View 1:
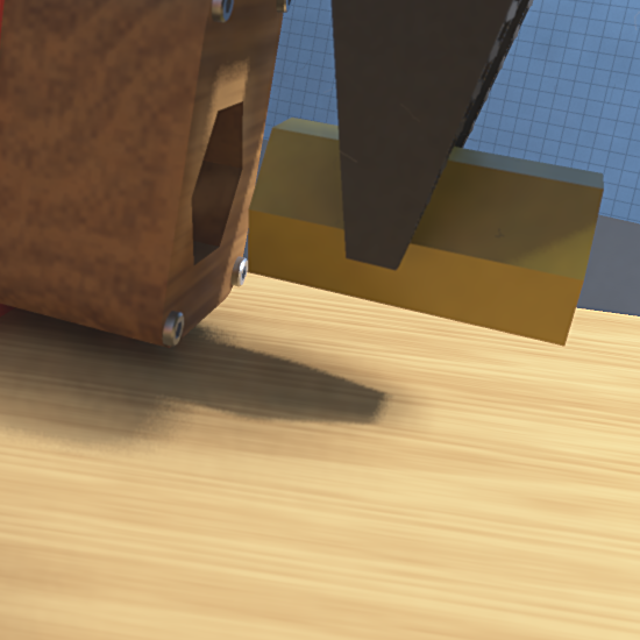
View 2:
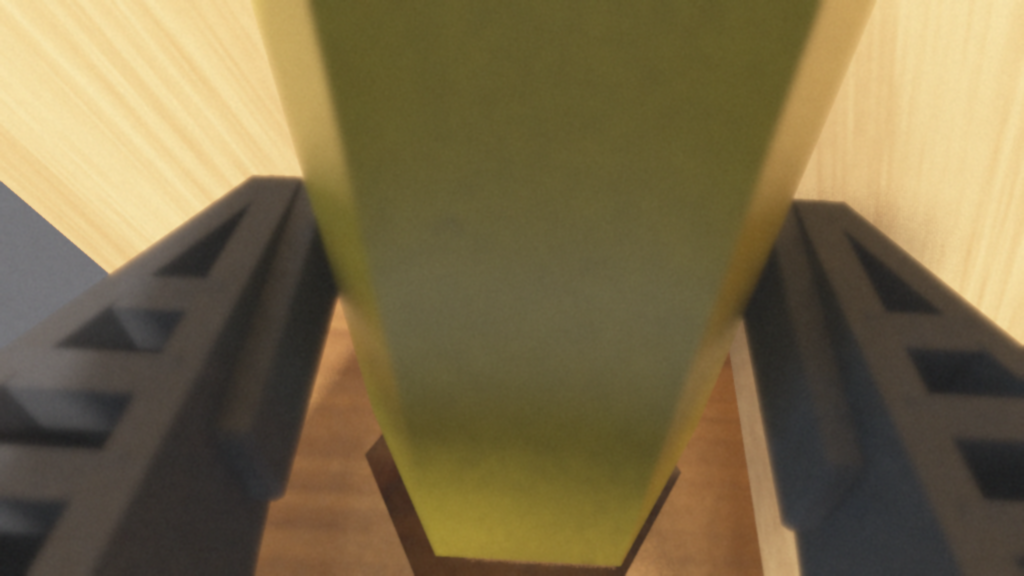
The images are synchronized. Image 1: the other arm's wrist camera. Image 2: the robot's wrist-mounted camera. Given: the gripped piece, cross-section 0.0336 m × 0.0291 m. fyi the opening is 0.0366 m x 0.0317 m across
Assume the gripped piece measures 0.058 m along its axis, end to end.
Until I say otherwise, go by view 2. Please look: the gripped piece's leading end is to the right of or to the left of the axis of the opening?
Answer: Right
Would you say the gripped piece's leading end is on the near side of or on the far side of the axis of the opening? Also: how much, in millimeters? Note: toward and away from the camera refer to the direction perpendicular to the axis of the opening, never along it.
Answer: 0.0 mm
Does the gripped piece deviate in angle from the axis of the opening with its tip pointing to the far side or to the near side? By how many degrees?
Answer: 0°
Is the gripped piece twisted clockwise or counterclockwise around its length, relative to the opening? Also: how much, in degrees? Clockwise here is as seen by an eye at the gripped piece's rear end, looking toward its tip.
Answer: 0°
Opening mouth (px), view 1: [218, 182]
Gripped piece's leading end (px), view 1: [270, 193]
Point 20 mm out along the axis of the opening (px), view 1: [315, 202]
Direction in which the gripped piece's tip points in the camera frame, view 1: [-0.90, -0.21, 0.37]
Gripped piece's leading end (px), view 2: [533, 418]
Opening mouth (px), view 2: [522, 463]
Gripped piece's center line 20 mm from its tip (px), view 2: [539, 300]
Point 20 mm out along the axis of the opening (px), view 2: [526, 370]
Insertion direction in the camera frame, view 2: [-0.01, 0.62, 0.78]
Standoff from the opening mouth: 11.0 mm
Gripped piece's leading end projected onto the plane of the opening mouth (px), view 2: [530, 464]
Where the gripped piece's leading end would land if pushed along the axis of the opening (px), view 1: [217, 182]
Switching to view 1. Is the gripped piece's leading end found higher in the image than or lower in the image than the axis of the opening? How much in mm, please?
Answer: Lower, 0.2 mm
